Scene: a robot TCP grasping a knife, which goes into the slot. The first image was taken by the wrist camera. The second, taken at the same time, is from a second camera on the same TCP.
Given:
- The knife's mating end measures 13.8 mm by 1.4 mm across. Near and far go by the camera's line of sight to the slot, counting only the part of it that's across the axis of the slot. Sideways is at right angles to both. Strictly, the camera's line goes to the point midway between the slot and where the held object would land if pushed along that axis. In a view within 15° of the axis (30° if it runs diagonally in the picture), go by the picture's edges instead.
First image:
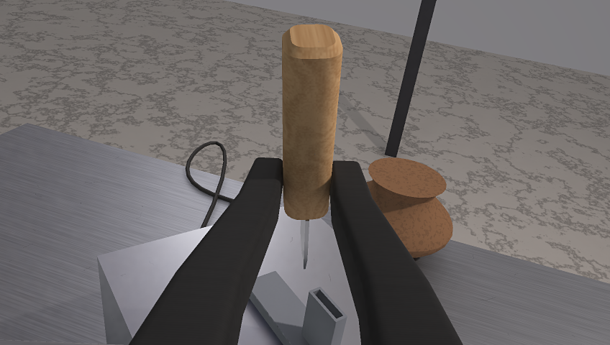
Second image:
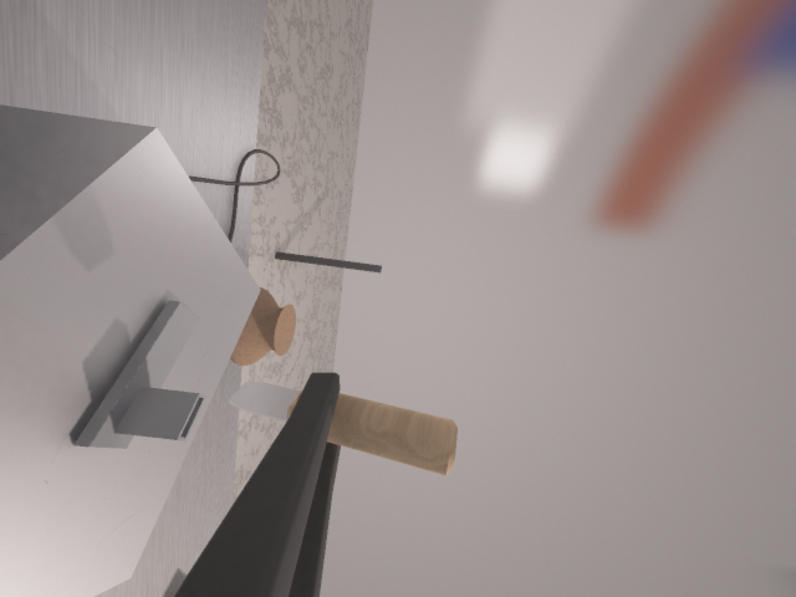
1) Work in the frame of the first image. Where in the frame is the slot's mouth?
(327, 303)
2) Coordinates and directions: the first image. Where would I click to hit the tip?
(303, 258)
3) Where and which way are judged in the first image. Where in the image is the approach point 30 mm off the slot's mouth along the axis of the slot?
(340, 244)
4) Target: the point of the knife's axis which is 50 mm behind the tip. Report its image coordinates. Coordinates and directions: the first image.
(307, 162)
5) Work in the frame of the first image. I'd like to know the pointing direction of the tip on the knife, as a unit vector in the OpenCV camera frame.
[-0.03, 0.73, 0.69]
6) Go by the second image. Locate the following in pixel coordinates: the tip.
(237, 391)
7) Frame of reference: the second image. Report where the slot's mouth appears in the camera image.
(192, 416)
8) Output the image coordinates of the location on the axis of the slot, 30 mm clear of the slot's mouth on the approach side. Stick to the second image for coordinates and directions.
(262, 424)
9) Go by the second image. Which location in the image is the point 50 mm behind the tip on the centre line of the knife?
(342, 418)
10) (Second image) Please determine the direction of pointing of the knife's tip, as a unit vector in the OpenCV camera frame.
[-0.96, -0.13, 0.23]
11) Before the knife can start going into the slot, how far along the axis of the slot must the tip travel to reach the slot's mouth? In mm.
17.5 mm
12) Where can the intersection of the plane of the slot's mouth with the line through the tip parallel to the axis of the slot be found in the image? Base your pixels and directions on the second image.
(196, 386)
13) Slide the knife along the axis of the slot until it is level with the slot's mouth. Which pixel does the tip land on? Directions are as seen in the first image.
(297, 291)
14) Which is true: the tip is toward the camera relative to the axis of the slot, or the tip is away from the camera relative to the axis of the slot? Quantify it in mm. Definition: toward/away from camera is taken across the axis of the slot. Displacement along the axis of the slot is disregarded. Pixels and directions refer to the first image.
away, 3.4 mm
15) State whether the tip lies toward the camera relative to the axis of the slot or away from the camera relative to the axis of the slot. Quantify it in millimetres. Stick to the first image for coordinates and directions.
away, 3.4 mm
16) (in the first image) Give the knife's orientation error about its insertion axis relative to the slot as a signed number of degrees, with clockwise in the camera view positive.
28°
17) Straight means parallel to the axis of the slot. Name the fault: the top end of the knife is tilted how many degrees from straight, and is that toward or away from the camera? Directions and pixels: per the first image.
15 degrees toward the camera
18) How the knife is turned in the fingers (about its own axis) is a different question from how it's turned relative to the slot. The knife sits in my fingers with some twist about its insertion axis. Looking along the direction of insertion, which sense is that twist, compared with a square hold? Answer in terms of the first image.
Counterclockwise
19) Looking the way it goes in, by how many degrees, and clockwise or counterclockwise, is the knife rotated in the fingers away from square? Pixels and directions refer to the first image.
It's rotated 7° counterclockwise away from square.
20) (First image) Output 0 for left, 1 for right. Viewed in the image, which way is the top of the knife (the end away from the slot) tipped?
0
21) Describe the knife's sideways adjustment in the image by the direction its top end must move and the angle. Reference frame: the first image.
Right, 4°
